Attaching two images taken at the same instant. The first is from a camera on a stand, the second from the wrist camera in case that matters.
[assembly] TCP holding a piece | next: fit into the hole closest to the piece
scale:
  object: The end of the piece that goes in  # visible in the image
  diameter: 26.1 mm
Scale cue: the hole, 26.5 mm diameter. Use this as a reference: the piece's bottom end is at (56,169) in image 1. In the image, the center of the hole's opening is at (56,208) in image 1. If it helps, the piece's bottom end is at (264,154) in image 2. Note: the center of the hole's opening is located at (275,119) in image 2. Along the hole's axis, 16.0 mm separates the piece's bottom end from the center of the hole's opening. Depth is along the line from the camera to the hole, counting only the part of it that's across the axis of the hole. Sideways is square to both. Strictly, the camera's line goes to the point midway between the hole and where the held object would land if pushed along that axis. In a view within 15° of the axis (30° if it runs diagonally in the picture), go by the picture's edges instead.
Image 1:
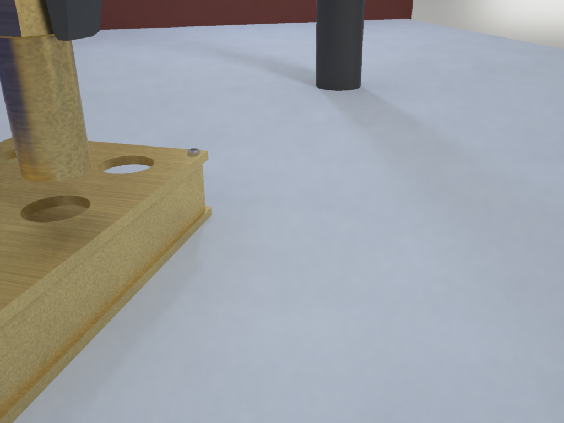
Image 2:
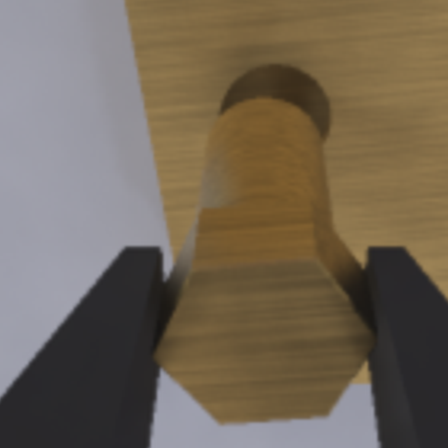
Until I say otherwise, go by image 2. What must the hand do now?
Move the piece 3 mm right and 2 mm to the near side. Then slide it straight in.
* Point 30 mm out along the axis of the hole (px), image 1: (41,135)
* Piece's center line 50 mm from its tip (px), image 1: (31,36)
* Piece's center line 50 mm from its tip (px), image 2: (264,278)
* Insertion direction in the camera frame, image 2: [0.00, -0.56, 0.83]
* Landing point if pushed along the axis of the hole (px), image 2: (264,125)
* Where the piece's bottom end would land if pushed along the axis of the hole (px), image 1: (64,207)
